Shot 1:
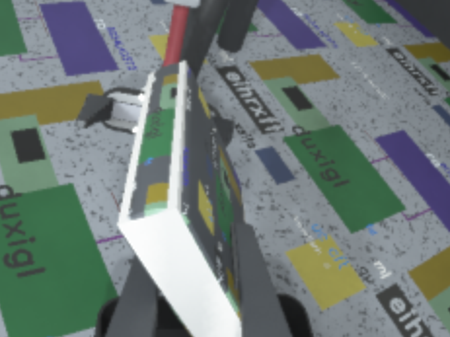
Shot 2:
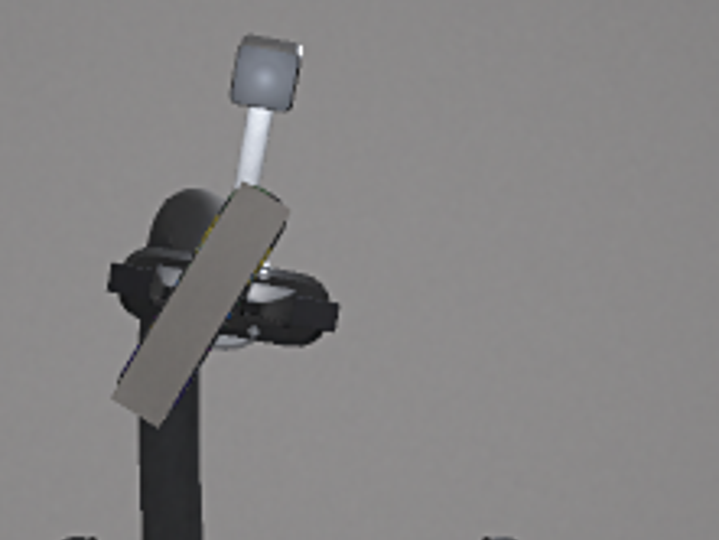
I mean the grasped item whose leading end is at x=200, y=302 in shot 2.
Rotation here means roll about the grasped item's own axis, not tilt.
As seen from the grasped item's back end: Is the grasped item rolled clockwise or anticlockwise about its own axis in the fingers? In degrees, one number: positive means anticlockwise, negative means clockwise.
21
